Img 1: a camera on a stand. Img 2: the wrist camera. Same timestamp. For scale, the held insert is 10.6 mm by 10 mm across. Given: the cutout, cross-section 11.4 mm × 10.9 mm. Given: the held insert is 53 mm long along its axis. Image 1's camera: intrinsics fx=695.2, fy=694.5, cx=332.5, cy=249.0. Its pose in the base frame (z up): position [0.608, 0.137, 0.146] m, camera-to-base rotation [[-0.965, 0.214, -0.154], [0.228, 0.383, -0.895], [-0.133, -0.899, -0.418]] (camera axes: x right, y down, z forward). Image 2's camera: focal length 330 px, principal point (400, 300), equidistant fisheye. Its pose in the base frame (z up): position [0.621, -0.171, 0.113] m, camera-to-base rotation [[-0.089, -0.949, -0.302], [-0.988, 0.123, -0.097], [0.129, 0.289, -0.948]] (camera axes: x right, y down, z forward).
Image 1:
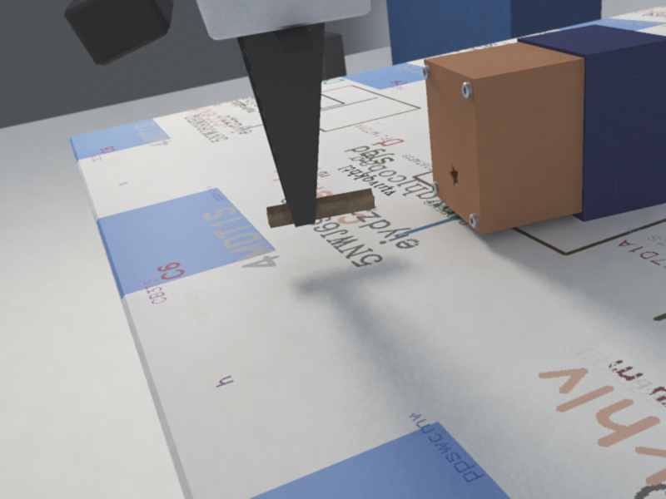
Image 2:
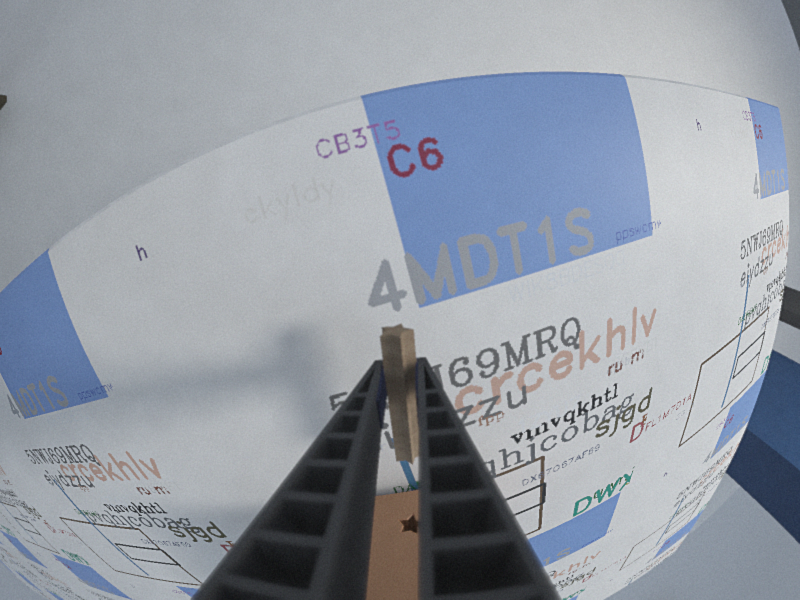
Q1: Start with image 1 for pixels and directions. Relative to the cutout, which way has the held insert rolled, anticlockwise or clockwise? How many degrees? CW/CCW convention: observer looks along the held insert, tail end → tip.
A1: 10° clockwise
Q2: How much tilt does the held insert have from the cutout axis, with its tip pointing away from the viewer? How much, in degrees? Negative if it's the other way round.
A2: 1
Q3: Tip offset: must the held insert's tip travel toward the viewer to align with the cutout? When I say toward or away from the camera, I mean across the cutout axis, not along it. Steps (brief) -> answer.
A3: Image 1: tip at (372, 198), cutout at (454, 176)
Image 2: tip at (408, 455), cutout at (410, 524)
Let g be the gap along the axis, d the offset away from image 1's camera, and s the offset downward in image 1
s ≈ 2.6 mm
In image 1 it looks 41.2 mm out along the axis: 0.94 g + 0.34 d = 41.2
In image 2 it looks 2.4 mm across the axis (right is positive): 0.91 d - 0.41 s = 2.4
Solving: g = 42.5 mm, d = 3.8 mm
Final answer: yes
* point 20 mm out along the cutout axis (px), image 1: (416, 184)
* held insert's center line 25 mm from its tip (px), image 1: (324, 207)
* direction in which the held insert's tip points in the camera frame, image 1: [0.97, -0.19, 0.17]
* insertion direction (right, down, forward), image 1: [0.96, -0.21, 0.15]
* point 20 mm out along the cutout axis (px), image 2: (407, 499)
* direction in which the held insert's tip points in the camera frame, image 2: [0.09, 0.94, 0.33]
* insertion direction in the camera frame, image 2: [0.09, 0.95, 0.30]
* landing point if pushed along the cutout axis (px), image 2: (415, 516)
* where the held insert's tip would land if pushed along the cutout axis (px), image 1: (452, 181)
